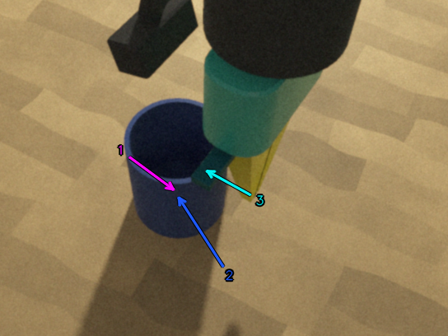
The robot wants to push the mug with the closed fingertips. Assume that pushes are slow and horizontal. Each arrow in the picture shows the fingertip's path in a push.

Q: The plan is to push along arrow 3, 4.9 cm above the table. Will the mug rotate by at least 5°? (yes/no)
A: no
